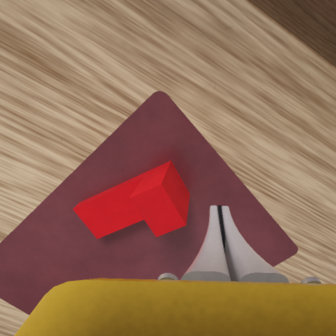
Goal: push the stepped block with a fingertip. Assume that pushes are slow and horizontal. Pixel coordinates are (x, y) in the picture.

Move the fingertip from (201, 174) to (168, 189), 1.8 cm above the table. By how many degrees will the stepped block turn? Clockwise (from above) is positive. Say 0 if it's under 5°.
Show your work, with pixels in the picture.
In the picture, it goes mostly left.
The center of mass is at (144, 200).
The push's line passes through the center of mass.
Pushing left, through the center of mass, slides it with almost no turn.
Answer: 0
